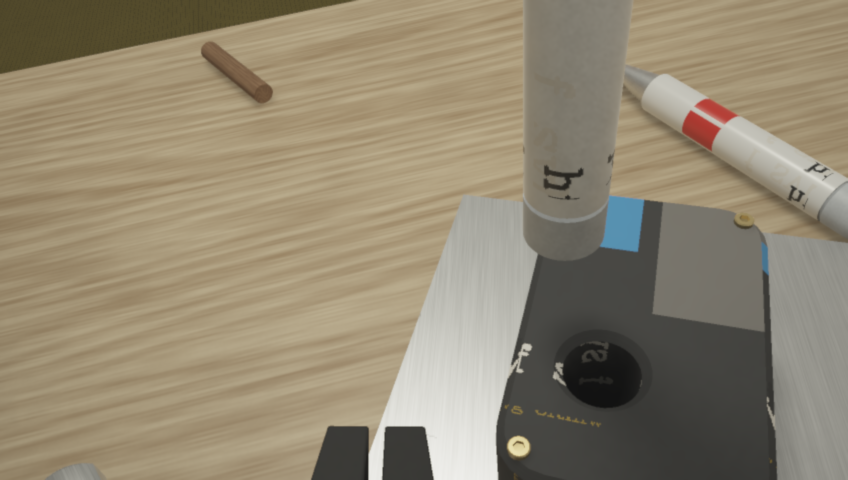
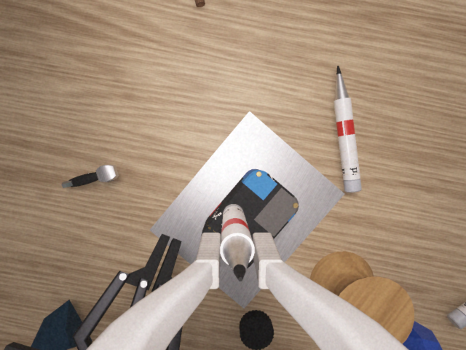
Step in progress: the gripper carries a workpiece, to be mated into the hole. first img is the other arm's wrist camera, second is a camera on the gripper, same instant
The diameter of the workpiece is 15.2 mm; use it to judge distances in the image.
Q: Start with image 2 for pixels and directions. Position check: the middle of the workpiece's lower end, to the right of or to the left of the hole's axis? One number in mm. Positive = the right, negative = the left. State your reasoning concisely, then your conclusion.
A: Leading end at x=233, y=214, hole at x=233, y=227
Gap along the axis ≈ 25.1 mm
Pushed straight in, it lands at x=232, y=208
Its miss has a component of 0.7 px to the left
Scale that way ≈ 1.21 px/mm
Offset = 0.7 / 1.21 = 0.6 mm
Answer: -0.6
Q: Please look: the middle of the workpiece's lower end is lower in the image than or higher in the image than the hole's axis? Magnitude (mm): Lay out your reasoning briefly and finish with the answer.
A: Leading end at x=233, y=214, hole at x=233, y=227
Gap along the axis ≈ 25.1 mm
Pushed straight in, it lands at x=232, y=208
Its miss has a component of 19.1 px toward the top of the picture
Scale that way ≈ 1.2 px/mm
Offset = 19.1 / 1.2 = 15.9 mm
Answer: 15.9 mm higher
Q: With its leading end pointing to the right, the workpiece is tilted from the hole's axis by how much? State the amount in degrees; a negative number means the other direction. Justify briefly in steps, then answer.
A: Leading end at x=233, y=214
50 mm back along its center line: x=235, y=230
If it were straight, that would be at x=235, y=230
The difference has a component of 0.0 px to the right
At about 1.77 px/mm, that's 0.0 / 1.77 = 0.0 mm
Its rear end leans asin(0.0 / 50) = 0° that way
Answer: 0
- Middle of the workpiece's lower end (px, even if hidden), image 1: x=563, y=234
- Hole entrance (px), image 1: x=602, y=368
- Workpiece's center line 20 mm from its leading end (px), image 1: x=568, y=153
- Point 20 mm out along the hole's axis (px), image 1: x=611, y=307
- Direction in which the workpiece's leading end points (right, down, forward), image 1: [0.10, 0.68, 0.72]
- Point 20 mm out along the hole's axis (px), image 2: x=233, y=233
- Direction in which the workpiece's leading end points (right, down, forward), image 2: [0.00, -0.06, 1.00]
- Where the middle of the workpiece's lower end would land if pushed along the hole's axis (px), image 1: x=558, y=314
